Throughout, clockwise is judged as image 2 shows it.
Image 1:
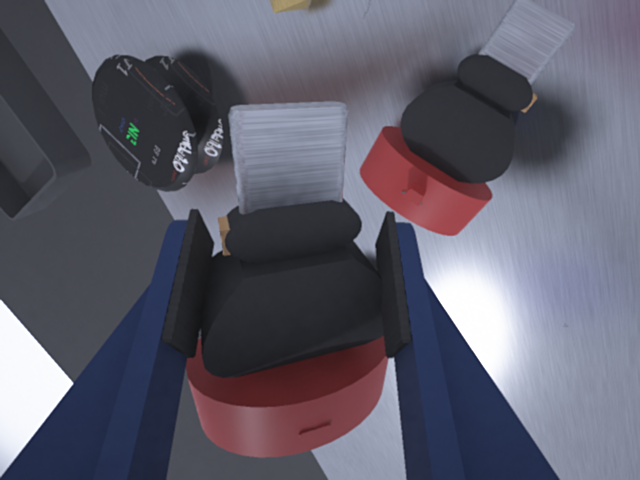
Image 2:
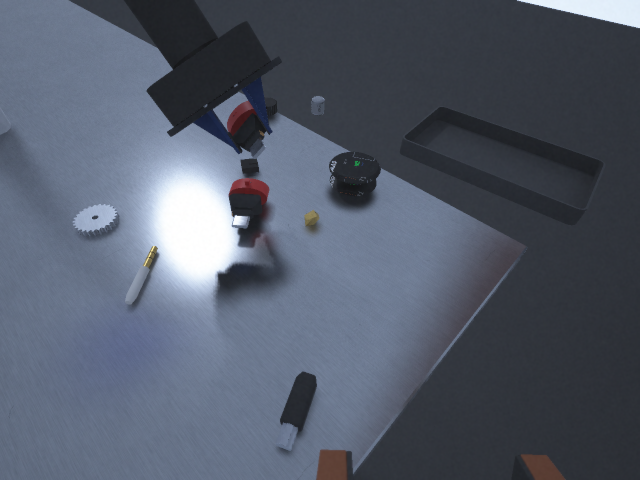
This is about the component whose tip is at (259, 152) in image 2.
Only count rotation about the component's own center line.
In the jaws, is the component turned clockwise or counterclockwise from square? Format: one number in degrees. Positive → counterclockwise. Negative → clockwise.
17
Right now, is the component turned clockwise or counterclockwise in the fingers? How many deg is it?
17° counterclockwise
